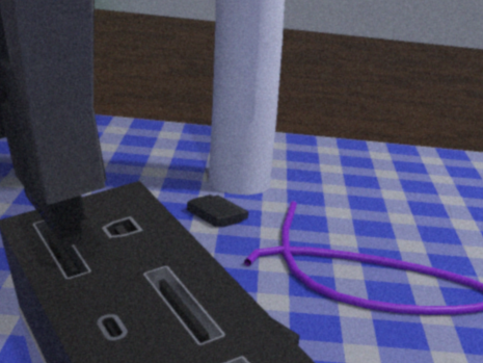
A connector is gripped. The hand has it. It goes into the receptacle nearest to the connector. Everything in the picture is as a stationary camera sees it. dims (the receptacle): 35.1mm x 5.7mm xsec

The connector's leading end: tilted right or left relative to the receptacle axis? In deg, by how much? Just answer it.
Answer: 0°
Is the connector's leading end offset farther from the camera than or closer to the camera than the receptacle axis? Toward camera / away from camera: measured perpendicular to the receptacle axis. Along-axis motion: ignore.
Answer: closer
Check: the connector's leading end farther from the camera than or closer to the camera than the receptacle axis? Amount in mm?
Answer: closer, 2.9 mm
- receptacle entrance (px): [60, 246]
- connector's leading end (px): [53, 217]
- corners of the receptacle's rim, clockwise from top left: [34, 223], [53, 218], [89, 271], [67, 278]
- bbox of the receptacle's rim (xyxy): [34, 218, 89, 278]
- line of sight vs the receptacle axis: 62°
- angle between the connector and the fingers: 1°
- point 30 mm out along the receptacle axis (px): [38, 146]
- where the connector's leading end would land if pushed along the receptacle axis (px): [61, 251]
